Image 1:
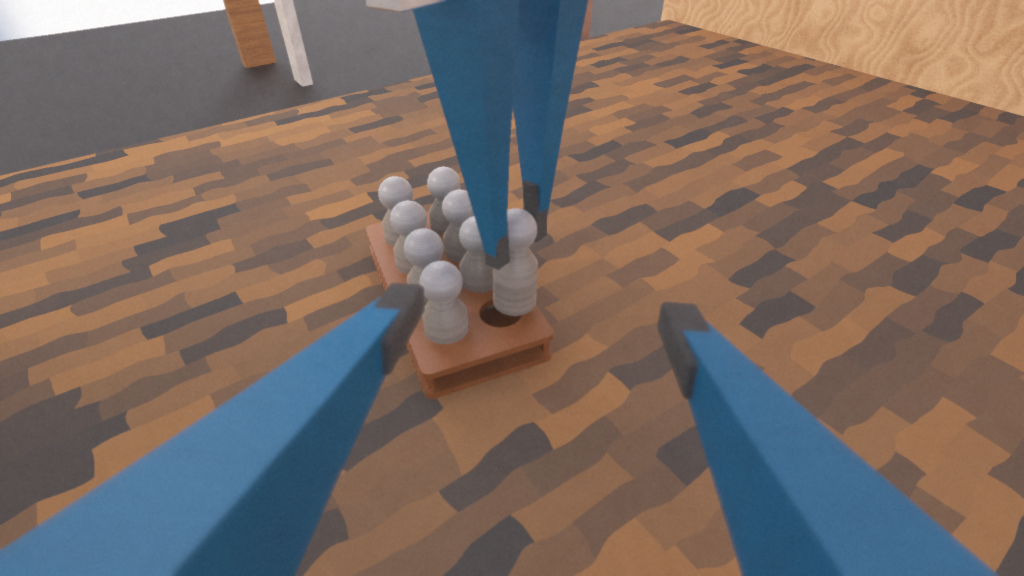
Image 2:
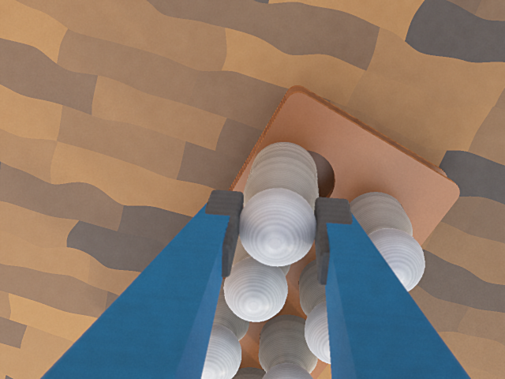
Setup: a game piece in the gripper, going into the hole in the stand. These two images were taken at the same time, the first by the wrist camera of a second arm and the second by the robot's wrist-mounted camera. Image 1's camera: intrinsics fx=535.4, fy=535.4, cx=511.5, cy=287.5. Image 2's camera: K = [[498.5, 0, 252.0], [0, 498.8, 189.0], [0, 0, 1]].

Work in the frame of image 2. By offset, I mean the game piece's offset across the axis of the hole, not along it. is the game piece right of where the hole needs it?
no
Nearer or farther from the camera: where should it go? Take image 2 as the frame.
farther
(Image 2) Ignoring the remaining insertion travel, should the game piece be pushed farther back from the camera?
Yes.
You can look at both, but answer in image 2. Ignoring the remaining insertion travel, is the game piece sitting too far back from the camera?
No.
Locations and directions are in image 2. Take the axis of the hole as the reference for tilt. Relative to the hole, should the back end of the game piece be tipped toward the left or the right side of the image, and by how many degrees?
Toward the right side, 2 degrees
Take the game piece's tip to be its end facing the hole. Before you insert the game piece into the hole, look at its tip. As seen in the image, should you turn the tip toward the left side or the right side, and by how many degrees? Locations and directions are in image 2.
The left side, 2 degrees
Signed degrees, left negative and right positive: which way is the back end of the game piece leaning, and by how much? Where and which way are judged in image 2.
-2°
